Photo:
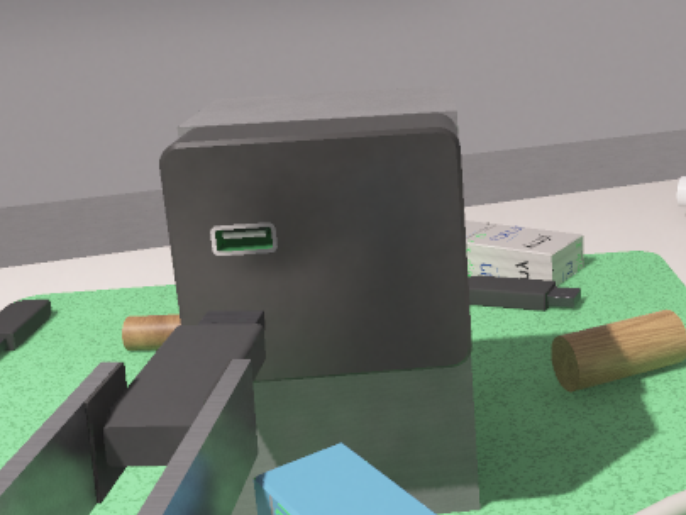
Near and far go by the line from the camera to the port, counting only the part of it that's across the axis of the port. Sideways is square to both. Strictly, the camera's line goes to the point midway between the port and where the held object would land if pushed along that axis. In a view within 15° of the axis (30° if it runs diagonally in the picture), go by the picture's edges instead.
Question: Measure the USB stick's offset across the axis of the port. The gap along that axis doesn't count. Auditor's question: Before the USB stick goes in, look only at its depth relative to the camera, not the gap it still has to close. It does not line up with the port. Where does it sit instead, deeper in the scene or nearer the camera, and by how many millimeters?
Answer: Deeper in the scene, 9.6 mm
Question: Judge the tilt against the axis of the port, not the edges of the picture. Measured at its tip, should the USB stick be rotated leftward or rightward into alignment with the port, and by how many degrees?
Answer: Leftward, 3°
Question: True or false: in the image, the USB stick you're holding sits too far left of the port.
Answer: False
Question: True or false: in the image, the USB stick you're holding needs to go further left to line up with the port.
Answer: True
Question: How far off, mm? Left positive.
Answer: -7.0 mm
